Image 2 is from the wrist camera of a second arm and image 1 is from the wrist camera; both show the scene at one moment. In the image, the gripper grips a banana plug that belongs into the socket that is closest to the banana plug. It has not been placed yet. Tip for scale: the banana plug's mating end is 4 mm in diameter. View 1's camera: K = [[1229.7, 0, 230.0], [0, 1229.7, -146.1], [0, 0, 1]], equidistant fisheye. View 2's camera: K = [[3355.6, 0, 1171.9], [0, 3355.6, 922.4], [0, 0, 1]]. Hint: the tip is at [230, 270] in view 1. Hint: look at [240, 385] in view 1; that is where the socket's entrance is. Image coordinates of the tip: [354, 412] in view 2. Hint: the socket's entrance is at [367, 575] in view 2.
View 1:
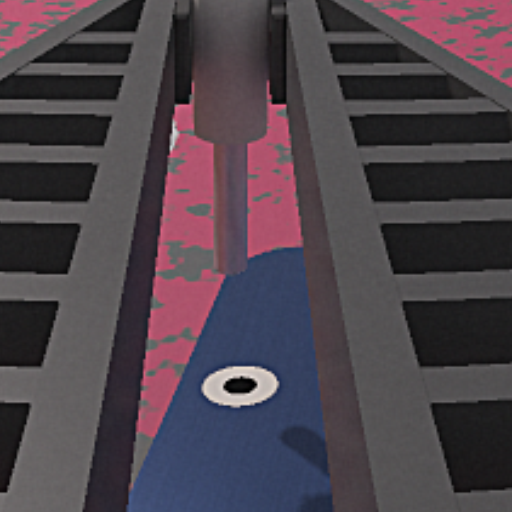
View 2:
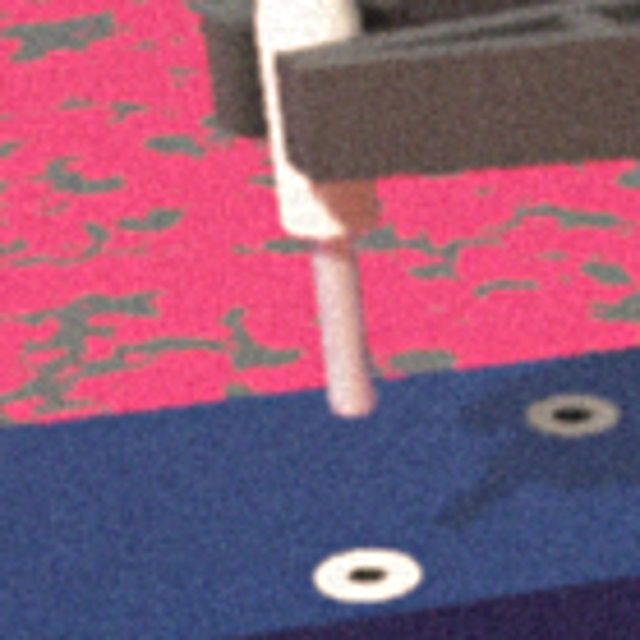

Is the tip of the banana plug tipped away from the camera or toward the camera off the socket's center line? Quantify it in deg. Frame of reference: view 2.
toward, 4 degrees
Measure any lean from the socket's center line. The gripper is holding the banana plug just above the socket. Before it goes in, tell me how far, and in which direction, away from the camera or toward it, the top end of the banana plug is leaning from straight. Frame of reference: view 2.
4 degrees, away from the camera
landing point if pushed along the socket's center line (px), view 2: [368, 575]
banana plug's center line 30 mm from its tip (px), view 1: [230, 31]
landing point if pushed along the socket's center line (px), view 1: [240, 386]
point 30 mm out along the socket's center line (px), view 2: [341, 275]
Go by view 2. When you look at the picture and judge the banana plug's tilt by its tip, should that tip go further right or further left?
The tip should go further left.
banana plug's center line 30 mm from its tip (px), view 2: [316, 86]
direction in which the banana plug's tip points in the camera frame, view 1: [0.00, 0.99, 0.14]
